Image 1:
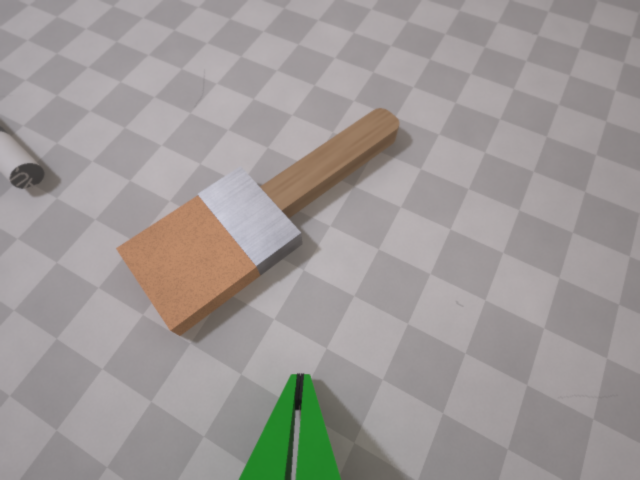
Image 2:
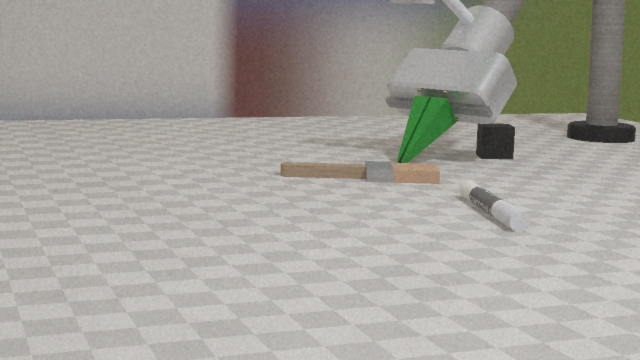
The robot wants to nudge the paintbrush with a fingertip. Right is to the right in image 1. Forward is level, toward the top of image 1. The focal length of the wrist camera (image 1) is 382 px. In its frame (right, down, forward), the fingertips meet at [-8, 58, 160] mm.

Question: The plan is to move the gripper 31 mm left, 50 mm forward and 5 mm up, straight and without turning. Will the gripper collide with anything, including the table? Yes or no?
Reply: Yes

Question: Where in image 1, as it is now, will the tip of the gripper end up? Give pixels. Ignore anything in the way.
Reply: [234, 263]
